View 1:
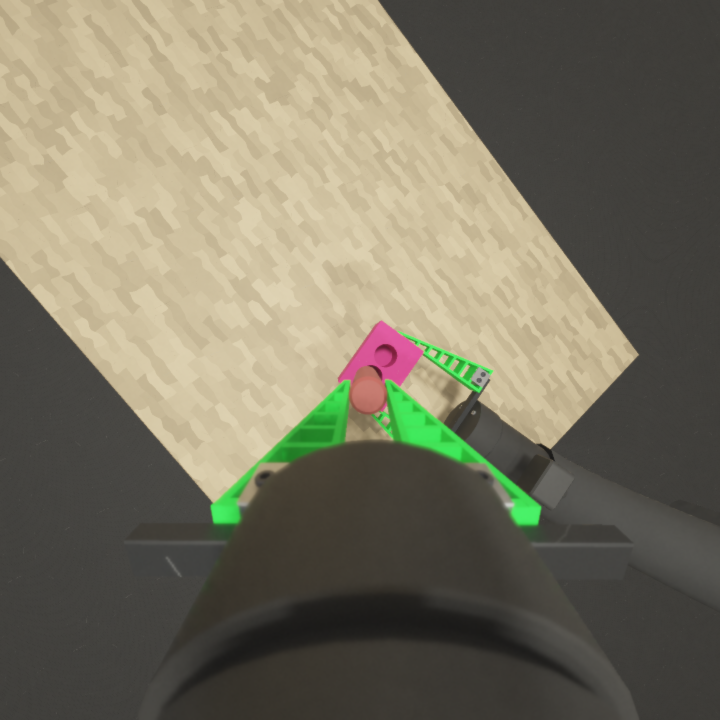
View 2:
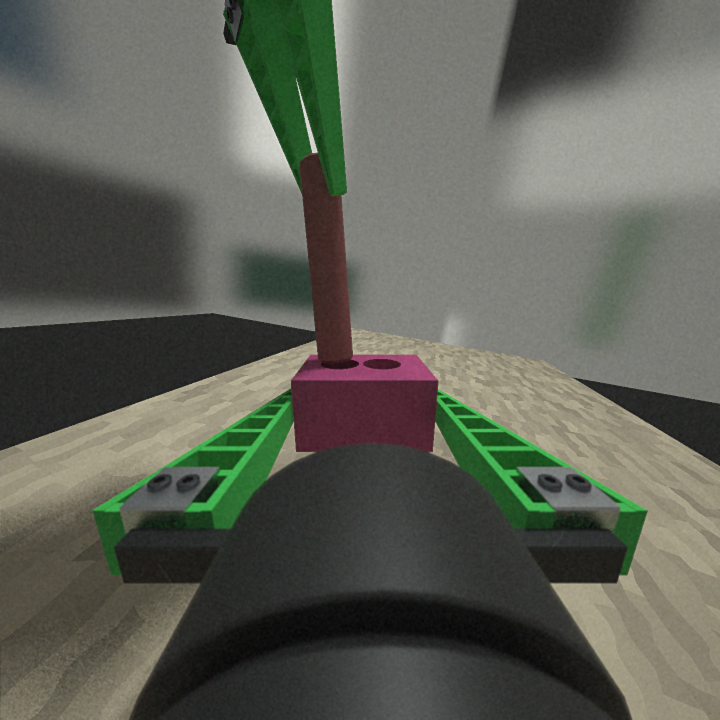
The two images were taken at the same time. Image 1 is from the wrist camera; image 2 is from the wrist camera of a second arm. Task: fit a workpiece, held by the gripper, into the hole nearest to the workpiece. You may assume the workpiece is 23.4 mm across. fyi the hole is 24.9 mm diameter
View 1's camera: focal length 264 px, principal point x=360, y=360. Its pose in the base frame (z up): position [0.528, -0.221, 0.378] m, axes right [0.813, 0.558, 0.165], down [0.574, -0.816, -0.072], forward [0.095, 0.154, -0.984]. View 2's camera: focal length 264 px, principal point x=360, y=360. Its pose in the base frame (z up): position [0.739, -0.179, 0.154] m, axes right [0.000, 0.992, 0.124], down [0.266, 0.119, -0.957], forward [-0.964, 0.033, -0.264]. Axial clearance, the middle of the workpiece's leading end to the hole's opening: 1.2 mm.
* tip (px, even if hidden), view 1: x=366, y=377
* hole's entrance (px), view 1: x=371, y=376
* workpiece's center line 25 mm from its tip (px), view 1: x=366, y=379
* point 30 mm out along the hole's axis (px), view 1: x=375, y=379
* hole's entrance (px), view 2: x=340, y=363
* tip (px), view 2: x=335, y=360
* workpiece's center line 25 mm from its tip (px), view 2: x=332, y=322
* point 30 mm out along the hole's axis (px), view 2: x=339, y=317
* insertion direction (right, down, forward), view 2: [0.00, 0.96, 0.26]
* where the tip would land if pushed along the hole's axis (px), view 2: x=335, y=362
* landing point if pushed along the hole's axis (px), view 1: x=366, y=376

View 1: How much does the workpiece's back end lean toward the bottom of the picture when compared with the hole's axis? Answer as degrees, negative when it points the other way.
0

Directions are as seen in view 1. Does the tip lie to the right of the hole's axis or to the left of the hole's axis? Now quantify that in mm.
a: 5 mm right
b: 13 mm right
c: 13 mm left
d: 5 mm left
d

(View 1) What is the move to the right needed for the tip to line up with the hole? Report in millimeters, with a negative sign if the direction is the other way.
5

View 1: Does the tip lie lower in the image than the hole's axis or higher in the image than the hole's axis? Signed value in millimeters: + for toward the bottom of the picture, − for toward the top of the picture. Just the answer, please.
0

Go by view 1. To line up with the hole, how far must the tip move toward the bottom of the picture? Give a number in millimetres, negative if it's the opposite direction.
0

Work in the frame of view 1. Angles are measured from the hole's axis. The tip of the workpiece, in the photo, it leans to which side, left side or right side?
right

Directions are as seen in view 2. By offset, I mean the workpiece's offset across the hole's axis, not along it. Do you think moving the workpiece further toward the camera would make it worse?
No

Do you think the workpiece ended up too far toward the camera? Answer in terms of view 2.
No
